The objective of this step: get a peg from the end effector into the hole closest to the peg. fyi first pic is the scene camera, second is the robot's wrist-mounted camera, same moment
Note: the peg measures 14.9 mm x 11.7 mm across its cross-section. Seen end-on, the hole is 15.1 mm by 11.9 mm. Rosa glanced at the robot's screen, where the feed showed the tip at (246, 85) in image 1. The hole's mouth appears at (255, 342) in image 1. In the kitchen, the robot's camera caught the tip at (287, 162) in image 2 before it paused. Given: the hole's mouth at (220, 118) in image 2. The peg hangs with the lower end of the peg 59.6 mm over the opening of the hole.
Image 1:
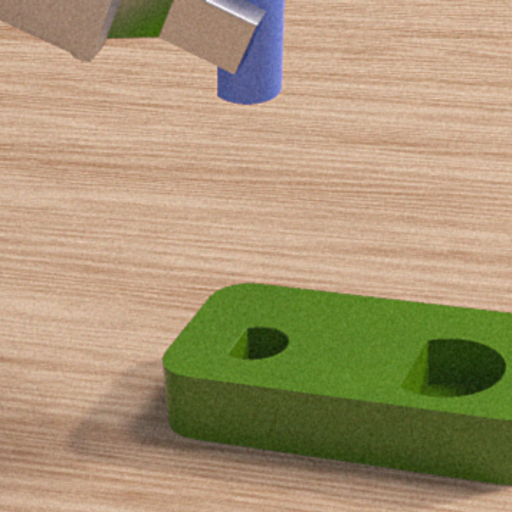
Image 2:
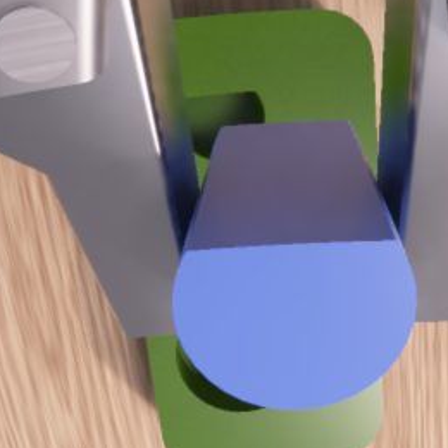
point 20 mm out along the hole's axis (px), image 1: (249, 263)
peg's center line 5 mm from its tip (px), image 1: (246, 64)
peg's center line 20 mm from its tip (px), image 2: (290, 232)
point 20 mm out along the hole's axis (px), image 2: (227, 127)
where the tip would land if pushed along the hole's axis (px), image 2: (242, 120)
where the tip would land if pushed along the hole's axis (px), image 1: (264, 335)

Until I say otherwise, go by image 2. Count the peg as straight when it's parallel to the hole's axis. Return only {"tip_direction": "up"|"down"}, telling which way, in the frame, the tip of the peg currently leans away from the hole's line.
{"tip_direction": "up"}

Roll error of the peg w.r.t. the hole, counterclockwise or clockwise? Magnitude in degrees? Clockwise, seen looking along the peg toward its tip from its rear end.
0°

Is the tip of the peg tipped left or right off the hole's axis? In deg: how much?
right, 6°

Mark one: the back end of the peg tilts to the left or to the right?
left

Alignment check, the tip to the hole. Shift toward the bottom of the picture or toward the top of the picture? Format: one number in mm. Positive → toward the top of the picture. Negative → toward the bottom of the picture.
0.5

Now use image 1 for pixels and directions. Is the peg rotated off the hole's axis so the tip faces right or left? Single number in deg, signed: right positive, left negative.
-4

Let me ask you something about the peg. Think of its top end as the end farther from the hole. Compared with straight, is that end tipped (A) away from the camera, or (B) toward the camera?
B
